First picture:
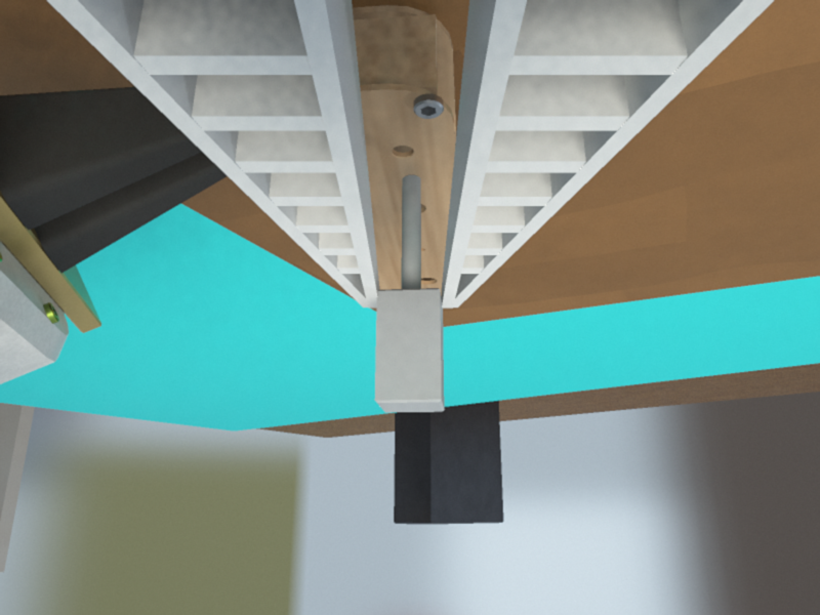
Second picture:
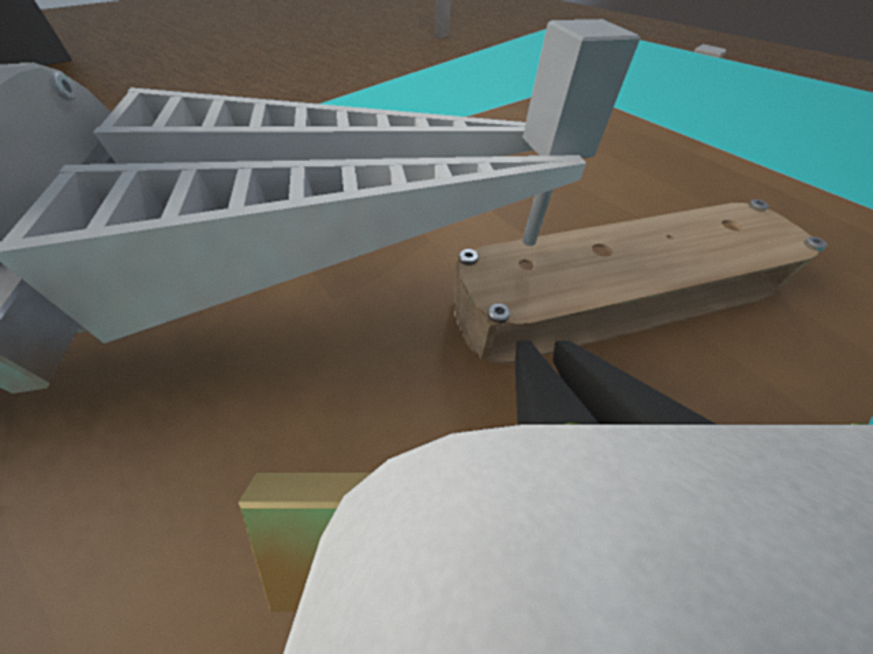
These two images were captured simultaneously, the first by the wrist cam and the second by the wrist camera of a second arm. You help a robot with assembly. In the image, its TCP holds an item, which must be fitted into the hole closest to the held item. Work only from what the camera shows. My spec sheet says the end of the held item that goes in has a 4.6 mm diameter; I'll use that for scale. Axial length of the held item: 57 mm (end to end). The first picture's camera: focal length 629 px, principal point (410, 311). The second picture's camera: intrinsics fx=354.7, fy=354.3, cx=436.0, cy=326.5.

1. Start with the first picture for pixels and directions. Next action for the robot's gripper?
Move the item 2.2 mm left and 0.5 mm to the far side. Then slide it straight in.
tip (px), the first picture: (411, 178)
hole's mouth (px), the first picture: (402, 152)
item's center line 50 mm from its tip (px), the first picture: (411, 378)
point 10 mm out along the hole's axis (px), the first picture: (402, 187)
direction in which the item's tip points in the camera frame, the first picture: [0.00, -0.95, 0.31]
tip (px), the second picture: (528, 242)
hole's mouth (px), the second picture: (527, 264)
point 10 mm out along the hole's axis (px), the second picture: (534, 241)
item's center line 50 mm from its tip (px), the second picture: (582, 64)
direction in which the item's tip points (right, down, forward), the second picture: [-0.04, 0.62, 0.78]
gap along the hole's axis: 7.7 mm
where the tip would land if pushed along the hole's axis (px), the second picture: (523, 260)
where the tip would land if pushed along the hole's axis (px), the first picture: (411, 150)
